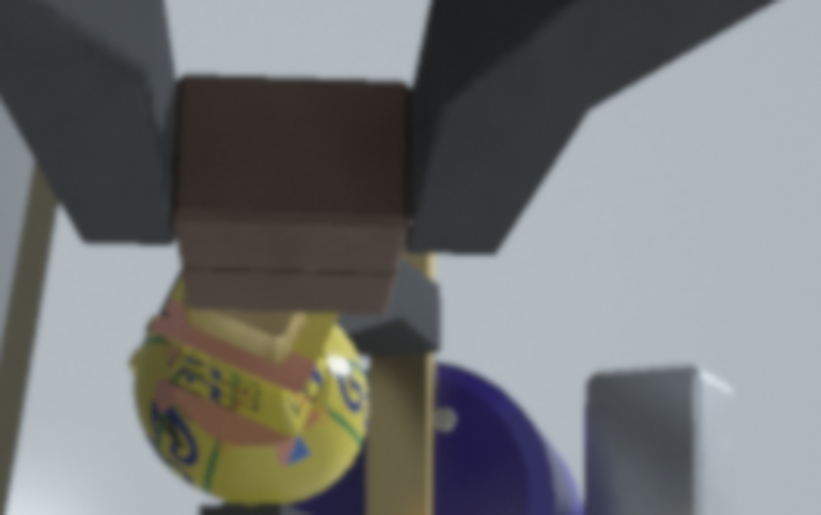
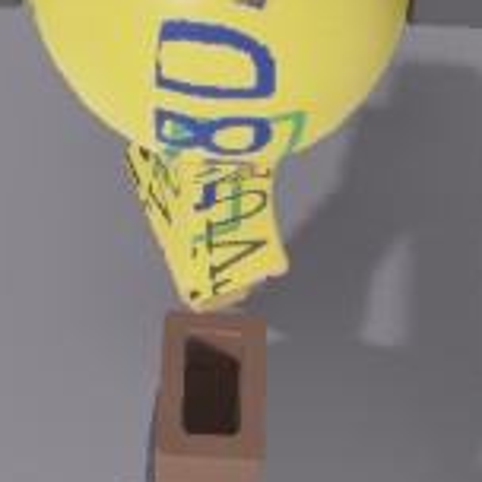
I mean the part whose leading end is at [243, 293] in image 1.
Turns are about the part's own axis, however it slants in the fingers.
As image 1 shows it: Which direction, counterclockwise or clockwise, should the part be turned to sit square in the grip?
counterclockwise

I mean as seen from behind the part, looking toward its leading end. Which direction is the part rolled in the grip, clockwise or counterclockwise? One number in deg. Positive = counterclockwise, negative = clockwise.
23

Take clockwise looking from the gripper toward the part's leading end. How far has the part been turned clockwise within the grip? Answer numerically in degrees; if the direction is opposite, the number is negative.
-23

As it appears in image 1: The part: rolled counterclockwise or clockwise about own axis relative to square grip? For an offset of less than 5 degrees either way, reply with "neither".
clockwise
